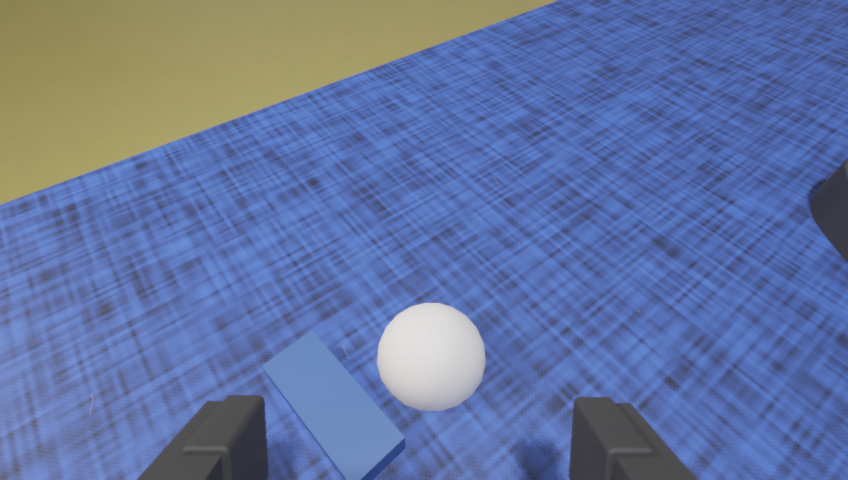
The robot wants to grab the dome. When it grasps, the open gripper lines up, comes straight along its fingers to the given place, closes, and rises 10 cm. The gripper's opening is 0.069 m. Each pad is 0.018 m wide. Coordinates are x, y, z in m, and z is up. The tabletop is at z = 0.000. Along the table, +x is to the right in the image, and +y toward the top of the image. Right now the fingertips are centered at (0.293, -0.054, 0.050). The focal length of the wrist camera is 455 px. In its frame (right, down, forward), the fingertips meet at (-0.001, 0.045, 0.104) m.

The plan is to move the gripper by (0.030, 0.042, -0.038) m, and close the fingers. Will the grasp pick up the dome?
No

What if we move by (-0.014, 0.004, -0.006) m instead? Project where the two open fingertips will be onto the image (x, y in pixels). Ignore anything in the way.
(218, 426) and (502, 427)

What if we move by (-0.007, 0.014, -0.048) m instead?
(293, 439) and (504, 440)
